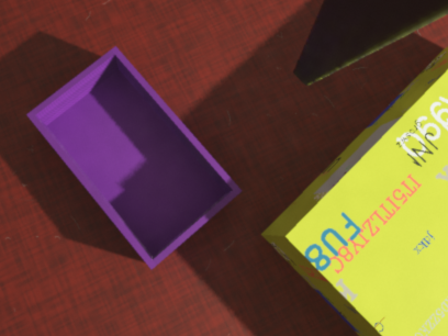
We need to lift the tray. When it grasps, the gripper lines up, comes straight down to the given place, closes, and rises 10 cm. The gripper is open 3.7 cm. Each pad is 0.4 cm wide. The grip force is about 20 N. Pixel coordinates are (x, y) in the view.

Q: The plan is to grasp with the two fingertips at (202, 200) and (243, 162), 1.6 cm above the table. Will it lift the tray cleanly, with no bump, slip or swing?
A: Yes.
